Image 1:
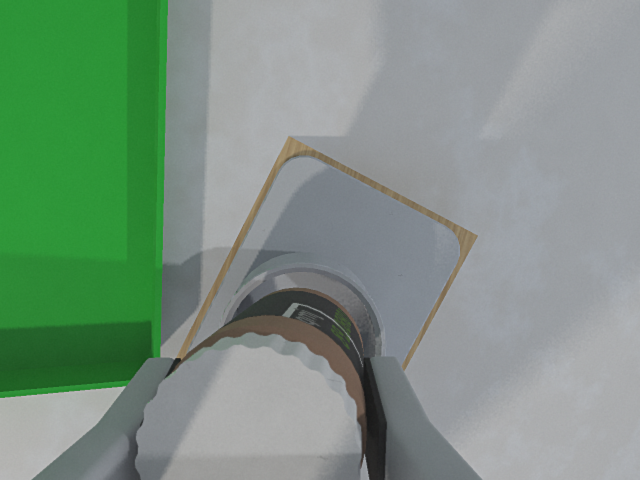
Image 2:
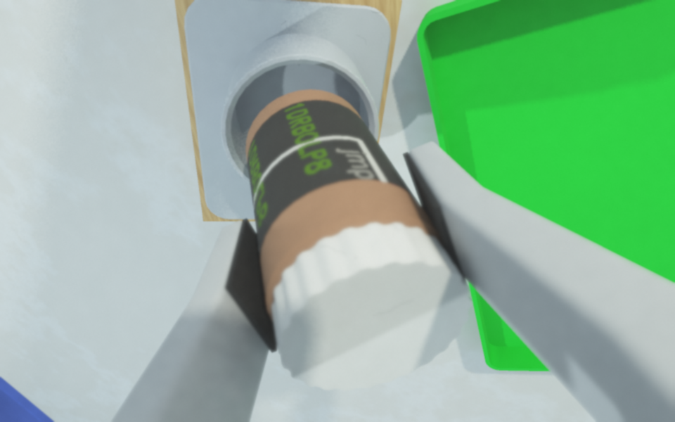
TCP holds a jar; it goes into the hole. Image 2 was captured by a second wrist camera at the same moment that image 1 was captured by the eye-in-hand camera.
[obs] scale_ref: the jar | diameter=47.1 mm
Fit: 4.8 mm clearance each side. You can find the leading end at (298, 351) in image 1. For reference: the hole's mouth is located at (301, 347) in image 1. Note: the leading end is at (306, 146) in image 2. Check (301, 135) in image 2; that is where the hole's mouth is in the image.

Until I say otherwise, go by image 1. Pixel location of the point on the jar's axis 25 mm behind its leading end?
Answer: (289, 370)

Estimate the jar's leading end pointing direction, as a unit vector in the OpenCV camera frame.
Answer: [0.07, -0.02, 1.00]

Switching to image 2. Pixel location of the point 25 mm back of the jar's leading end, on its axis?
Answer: (319, 180)

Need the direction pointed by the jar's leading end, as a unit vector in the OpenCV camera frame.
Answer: [-0.23, -0.60, 0.77]

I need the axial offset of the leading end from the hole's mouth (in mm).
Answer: 8.7 mm

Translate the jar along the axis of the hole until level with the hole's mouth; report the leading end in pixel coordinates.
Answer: (305, 136)

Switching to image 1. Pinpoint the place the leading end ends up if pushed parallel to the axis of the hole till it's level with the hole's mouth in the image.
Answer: (298, 344)

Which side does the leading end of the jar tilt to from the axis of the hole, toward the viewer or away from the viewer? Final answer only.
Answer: Away

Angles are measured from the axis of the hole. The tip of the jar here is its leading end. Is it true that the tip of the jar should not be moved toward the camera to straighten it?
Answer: No

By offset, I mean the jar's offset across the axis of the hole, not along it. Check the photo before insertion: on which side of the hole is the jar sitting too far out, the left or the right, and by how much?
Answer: The left, 1.2 mm

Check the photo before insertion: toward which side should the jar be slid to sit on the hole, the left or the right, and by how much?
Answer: The right, 1.2 mm

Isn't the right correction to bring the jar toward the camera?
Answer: No

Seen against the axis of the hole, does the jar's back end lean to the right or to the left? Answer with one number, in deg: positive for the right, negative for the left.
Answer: -5.9

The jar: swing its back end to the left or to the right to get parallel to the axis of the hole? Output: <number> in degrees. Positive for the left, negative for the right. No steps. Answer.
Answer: -5.9

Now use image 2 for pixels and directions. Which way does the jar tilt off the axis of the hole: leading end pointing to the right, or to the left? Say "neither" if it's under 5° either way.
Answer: Left

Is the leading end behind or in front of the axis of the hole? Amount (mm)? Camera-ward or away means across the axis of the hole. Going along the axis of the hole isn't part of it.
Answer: Behind, 0.5 mm
